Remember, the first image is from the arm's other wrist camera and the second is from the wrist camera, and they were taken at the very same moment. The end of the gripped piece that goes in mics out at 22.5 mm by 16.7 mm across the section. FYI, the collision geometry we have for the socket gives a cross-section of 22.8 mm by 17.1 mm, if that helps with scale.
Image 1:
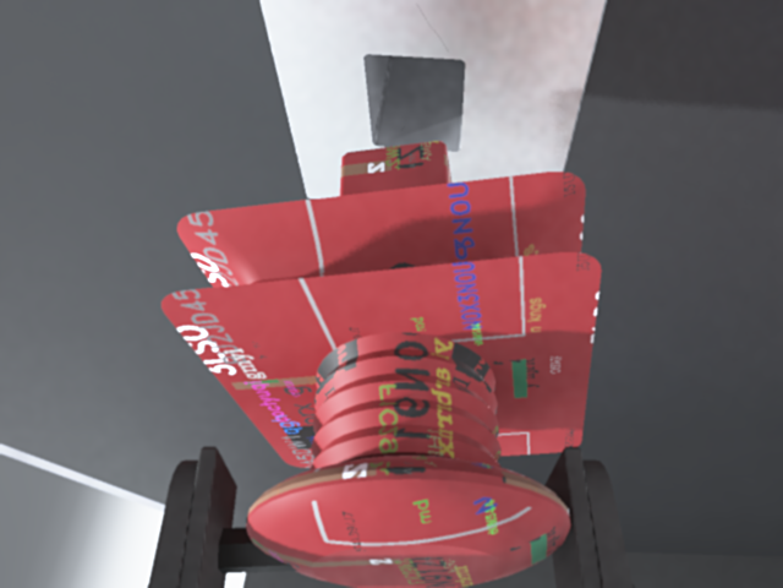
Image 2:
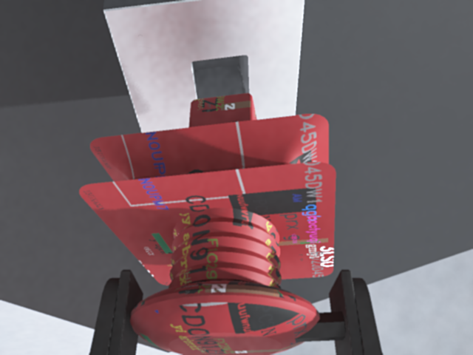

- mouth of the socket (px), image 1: (415, 106)
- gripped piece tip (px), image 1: (403, 191)
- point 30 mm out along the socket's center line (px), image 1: (392, 246)
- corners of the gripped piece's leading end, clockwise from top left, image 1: (343, 152), (443, 139), (456, 225), (369, 235)
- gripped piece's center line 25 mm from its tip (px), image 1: (405, 316)
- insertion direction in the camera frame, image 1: [0.13, -0.86, 0.48]
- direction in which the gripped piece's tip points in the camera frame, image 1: [0.00, -0.83, 0.56]
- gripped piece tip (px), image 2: (228, 122)
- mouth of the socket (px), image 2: (222, 88)
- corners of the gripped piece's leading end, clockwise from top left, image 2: (192, 99), (250, 92), (260, 142), (209, 147)
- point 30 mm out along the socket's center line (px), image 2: (234, 160)
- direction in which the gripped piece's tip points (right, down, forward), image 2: [0.00, -0.83, 0.56]
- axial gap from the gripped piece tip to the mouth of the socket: 17.4 mm
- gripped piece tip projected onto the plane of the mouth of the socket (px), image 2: (221, 82)
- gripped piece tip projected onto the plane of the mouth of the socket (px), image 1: (415, 114)
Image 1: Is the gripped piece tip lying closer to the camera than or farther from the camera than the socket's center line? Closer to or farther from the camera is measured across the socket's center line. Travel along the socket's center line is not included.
farther
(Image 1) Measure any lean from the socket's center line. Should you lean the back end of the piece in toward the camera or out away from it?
away
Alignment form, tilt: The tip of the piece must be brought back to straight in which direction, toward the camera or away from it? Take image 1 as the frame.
The tip must be brought back 5° toward the camera.
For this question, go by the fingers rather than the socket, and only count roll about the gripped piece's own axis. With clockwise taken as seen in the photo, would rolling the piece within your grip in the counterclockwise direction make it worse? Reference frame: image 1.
Yes
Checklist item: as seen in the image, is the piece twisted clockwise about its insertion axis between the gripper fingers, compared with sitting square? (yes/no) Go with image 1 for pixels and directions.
No
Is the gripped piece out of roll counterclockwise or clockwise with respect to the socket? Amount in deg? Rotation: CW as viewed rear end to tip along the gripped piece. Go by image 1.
7° counterclockwise
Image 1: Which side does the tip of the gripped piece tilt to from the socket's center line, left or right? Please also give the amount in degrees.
7° left
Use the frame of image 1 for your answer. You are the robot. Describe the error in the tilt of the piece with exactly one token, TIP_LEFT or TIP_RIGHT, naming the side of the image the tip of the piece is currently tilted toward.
TIP_LEFT
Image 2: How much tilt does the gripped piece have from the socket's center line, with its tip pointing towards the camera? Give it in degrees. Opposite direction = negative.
4
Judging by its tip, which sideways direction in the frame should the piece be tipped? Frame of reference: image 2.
Left
